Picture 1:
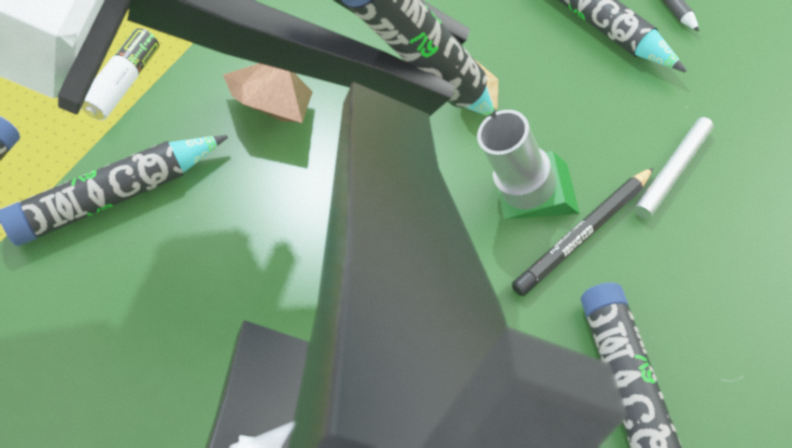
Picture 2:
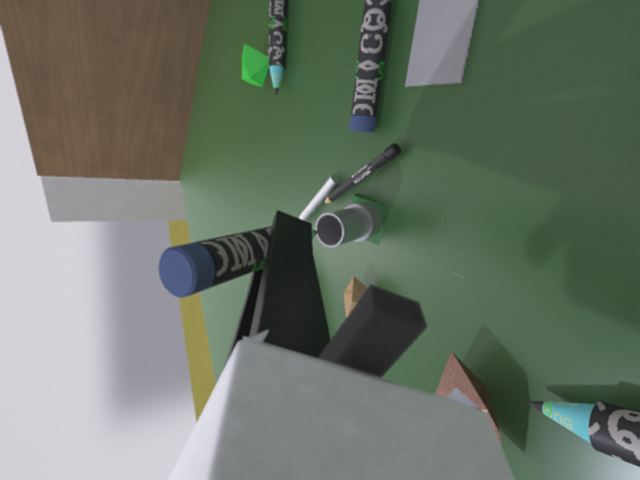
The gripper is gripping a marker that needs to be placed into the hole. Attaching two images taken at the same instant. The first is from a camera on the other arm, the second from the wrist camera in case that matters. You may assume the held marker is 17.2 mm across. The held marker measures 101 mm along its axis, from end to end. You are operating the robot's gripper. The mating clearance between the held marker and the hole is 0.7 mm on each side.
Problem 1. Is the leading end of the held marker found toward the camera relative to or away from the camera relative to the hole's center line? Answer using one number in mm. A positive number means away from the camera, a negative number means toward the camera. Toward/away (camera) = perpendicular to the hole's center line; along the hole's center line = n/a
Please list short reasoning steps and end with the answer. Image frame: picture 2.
Picture 2: leading end at (316, 232), hole at (329, 230)
Picture 1: leading end at (494, 116), hole at (502, 131)
Let g be the gap along the axis, d the offset away from picture 2's camera, and s the offset downward in picture 2
s ≈ -0.9 mm
In picture 2 it looks 7.2 mm out along the axis: 0.6 g + 0.8 d = 7.2
In picture 1 it looks -0.1 mm across the axis (right is positive): 0.95 d - 0.32 s = -0.1
Solving: g = 12.5 mm, d = -0.4 mm
Answer: -0.4

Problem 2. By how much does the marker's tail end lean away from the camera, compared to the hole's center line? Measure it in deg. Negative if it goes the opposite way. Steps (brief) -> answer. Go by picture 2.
Leading end at (316, 232)
50 mm back along its center line: (265, 246)
If it were straight, that would be at (250, 249)
The difference has a component of 14.1 px toward the camera
At about 1.47 px/mm, that's 14.1 / 1.47 = 9.6 mm
Its tail end leans asin(9.6 / 50) = 11° that way, so its leading end points away from the camera
Answer: -11

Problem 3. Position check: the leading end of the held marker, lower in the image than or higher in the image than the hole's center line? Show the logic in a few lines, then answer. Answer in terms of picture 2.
Leading end at (316, 232), hole at (329, 230)
Gap along the axis ≈ 12.4 mm
Pushed straight in, it lands at (329, 228)
Its miss has a component of 1.5 px up in the image
Scale that way ≈ 1.68 px/mm
Offset = 1.5 / 1.68 = 0.9 mm
Answer: higher

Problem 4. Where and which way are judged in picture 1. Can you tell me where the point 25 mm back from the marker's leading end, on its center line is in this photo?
(466, 86)

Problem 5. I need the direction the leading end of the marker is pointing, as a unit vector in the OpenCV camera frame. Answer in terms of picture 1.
[0.52, 0.31, 0.79]

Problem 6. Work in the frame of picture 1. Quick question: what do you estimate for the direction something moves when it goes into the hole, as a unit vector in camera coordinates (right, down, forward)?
[0.38, 0.44, 0.81]

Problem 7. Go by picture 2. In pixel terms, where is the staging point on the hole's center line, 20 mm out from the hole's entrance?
(308, 236)

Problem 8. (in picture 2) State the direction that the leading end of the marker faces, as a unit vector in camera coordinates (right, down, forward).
[0.45, -0.15, 0.88]

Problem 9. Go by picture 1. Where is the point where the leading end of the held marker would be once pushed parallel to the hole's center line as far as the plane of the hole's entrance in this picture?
(503, 133)
